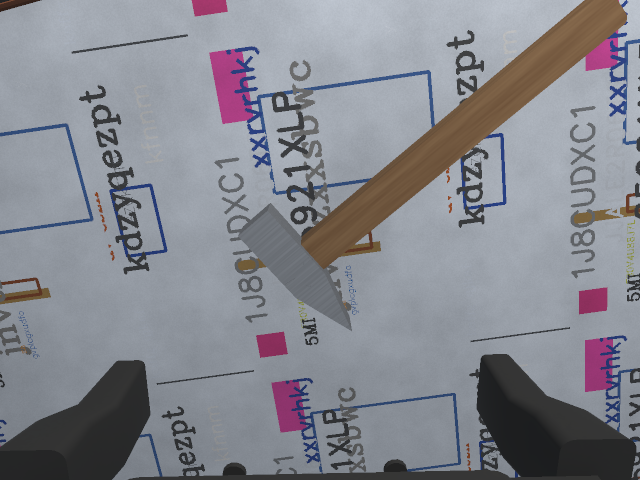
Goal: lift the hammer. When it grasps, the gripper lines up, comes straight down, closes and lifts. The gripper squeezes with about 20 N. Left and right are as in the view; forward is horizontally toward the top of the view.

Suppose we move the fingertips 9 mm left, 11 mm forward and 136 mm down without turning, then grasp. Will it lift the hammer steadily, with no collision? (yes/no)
yes
